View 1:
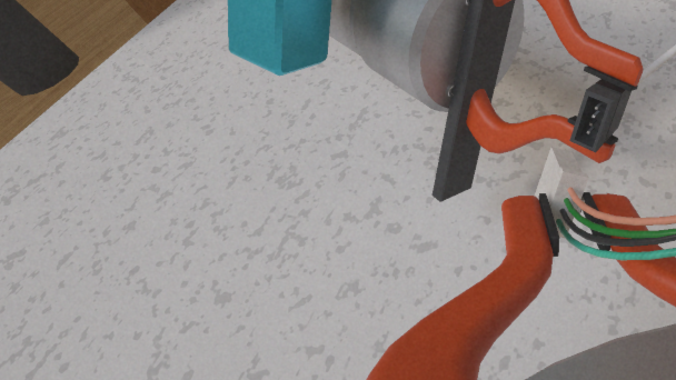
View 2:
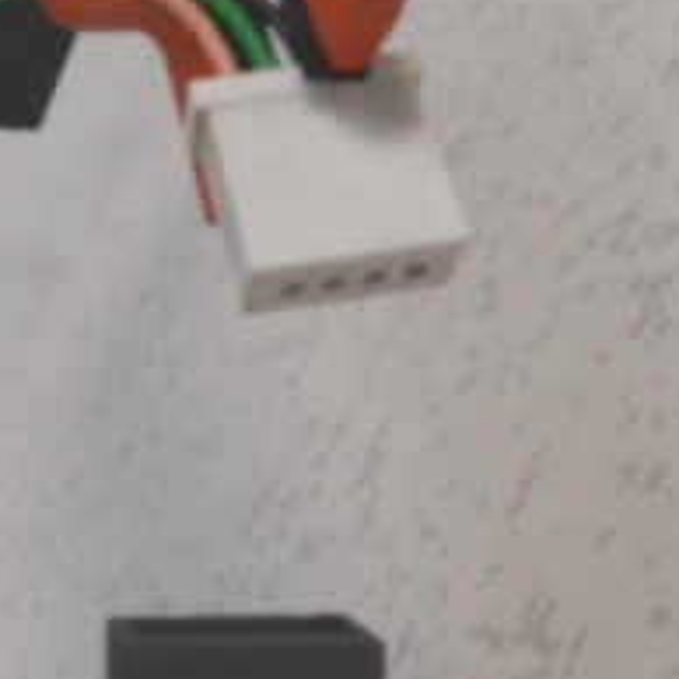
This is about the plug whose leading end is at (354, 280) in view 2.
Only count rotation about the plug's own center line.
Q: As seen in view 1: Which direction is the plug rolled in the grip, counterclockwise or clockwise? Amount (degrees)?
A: 16° clockwise

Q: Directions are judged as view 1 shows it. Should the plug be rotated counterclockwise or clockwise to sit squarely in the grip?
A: Counterclockwise

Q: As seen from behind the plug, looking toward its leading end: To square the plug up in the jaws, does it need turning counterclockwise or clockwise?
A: Counterclockwise
